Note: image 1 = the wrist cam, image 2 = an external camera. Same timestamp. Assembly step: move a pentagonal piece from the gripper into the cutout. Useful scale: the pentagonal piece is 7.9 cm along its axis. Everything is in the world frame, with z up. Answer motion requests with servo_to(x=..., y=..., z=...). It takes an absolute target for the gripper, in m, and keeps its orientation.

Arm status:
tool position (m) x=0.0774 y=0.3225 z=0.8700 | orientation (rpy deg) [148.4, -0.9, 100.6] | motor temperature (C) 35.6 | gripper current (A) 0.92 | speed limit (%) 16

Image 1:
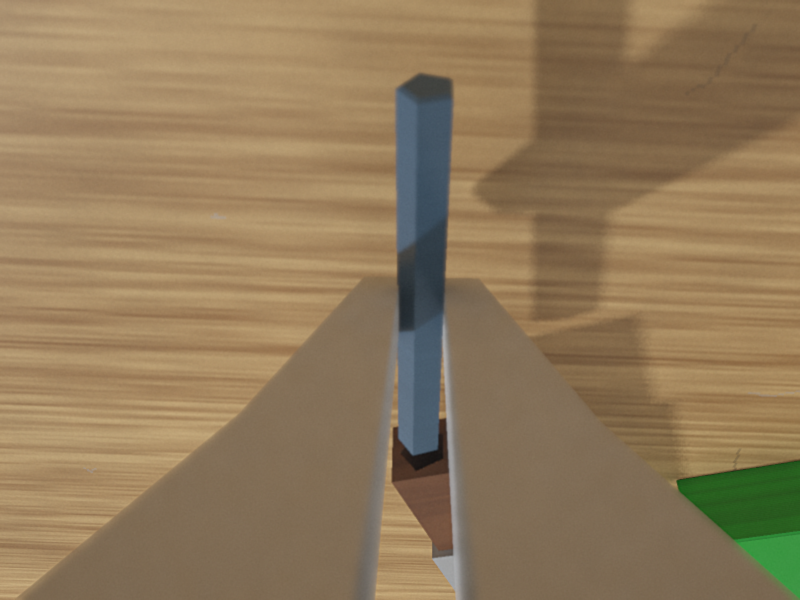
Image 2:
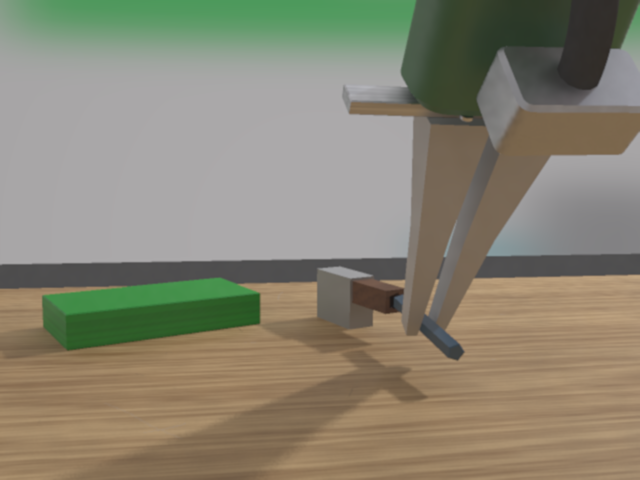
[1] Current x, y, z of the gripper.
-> x=0.0774 y=0.3225 z=0.8700
